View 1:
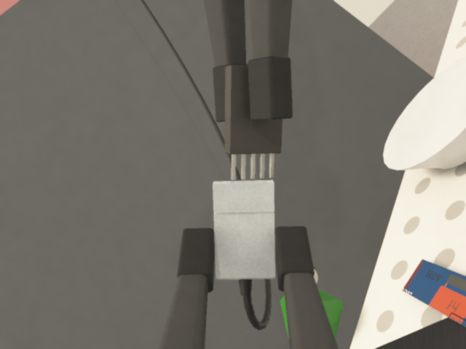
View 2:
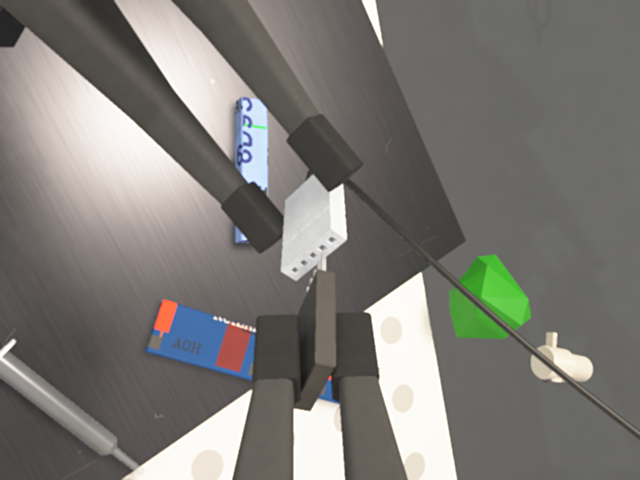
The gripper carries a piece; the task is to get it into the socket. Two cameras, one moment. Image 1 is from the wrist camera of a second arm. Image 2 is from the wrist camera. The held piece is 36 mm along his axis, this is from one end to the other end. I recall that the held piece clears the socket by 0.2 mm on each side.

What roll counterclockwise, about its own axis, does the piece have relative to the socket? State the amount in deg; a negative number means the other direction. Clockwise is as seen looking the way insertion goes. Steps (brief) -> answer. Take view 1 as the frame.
Across its tip, its midline runs from (231, 179) to (272, 177)
Matched to the socket, that would run from (229, 178) to (275, 179)
So it's rolled about 26° counterclockwise
Answer: 26

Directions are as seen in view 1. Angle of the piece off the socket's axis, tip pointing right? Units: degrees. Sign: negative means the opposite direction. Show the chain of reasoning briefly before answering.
Tip at (252, 178)
10 mm back along its center line: (253, 148)
If it were straight, that would be at (252, 148)
The difference has a component of 1.2 px right
At about 3.08 px/mm, that's 1.2 / 3.08 = 0.4 mm
Its back end leans asin(0.4 / 10) = 2° that way, so its tip points left
Answer: -2

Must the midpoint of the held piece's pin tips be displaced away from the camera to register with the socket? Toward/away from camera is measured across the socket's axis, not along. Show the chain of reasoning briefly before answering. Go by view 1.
View 1: tip at (252, 178), socket at (243, 182)
View 2: tip at (315, 270), socket at (313, 255)
Let g be the gap along the axis, d the offset away from view 1's camera, and s the offset to the right in view 1
s ≈ 3.1 mm
In view 1 it looks 1.0 mm out along the axis: 0.99 g + 0.16 d = 1.0
In view 2 it looks 0.7 mm across the axis (right is positive): 0.74 d - 0.68 s = 0.7
Solving: g = 0.4 mm, d = 3.8 mm
Answer: no

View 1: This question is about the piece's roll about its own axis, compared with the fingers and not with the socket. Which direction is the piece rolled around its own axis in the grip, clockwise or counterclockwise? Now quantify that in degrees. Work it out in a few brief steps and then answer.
Across its tip, its midline runs from (231, 179) to (272, 177)
Square in the fingers, that would run from (235, 180) to (268, 176)
So it's rolled about 18° clockwise
Answer: 18 deg clockwise
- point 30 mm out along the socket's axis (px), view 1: (240, 86)
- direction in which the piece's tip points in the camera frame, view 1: [-0.01, 0.99, 0.14]
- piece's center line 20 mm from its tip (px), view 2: (314, 331)
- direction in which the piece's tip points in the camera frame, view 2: [0.02, -0.68, 0.73]
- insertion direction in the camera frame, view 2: [0.00, -0.65, 0.76]
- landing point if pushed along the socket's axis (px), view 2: (315, 269)
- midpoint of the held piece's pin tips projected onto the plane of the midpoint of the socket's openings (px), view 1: (252, 180)
